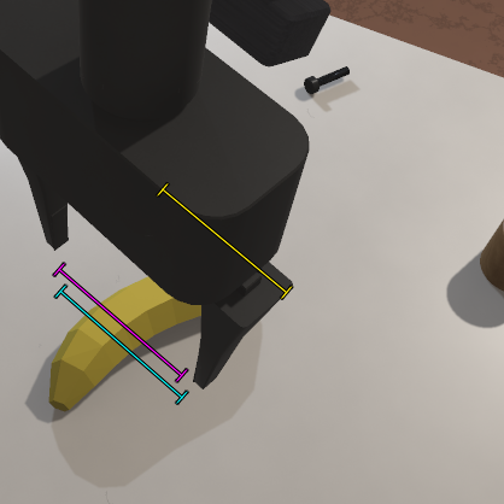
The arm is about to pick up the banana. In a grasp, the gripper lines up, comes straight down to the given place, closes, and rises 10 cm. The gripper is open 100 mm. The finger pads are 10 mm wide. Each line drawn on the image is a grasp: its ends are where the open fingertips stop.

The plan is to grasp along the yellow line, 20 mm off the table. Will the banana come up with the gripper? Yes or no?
No
